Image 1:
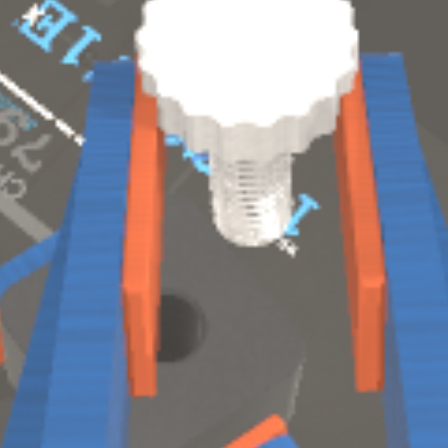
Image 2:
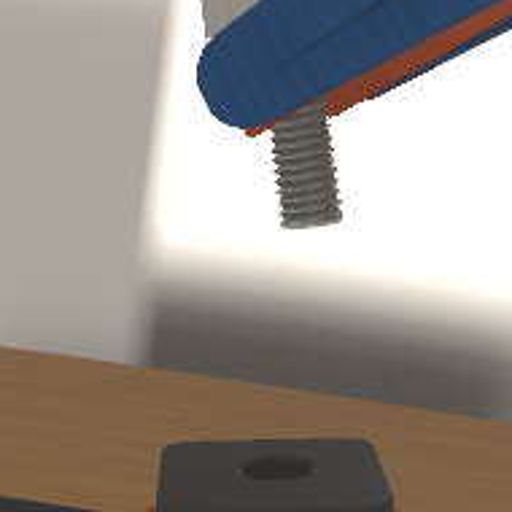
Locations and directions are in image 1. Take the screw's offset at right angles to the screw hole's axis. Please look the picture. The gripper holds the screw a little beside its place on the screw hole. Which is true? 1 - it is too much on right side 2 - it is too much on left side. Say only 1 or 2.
1
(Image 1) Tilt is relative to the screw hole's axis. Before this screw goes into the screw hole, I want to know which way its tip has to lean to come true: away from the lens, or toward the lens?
Away from the lens
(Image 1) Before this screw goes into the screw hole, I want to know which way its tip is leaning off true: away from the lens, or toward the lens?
Toward the lens
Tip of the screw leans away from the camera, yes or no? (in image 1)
No
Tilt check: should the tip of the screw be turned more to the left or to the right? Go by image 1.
left
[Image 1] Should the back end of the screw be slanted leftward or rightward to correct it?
It should be slanted rightward.
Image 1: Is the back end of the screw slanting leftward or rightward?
It slants leftward.
